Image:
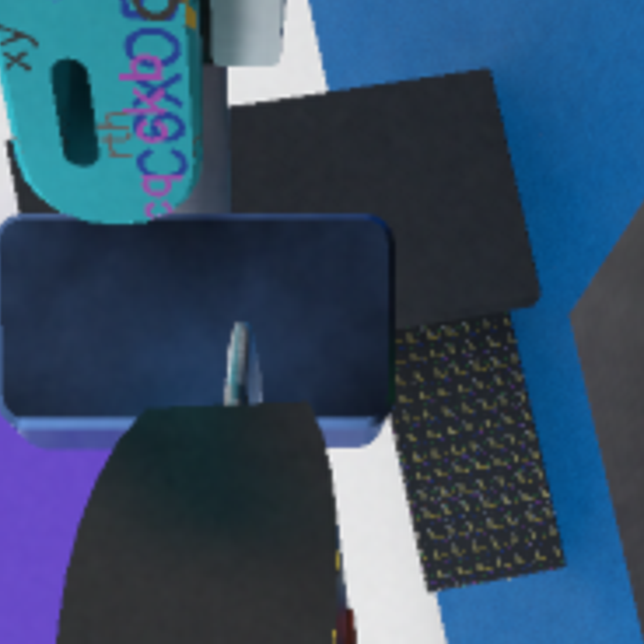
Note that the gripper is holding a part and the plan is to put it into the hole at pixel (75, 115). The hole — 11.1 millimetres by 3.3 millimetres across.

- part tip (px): (248, 351)
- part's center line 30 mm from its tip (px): (225, 608)
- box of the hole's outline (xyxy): [50, 59, 99, 166]
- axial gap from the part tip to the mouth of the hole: 0.011 m
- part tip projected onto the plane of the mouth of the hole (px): (247, 263)

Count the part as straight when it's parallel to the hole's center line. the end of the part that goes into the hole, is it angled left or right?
right

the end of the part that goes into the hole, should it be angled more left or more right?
left

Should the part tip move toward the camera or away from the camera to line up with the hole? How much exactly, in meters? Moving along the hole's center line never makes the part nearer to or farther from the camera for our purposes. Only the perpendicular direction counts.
toward, 0.016 m

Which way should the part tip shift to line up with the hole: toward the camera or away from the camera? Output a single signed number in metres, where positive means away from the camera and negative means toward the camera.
-0.016

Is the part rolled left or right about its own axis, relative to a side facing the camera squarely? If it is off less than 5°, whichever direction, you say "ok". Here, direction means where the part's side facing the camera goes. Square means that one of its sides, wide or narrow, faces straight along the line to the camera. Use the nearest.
left

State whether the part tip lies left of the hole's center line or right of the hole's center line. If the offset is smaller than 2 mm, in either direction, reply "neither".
right

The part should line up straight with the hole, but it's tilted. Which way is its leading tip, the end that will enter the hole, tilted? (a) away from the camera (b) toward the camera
a

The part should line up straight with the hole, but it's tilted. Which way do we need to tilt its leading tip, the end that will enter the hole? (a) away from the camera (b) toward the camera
b

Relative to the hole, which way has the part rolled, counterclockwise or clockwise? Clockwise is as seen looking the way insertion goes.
counterclockwise
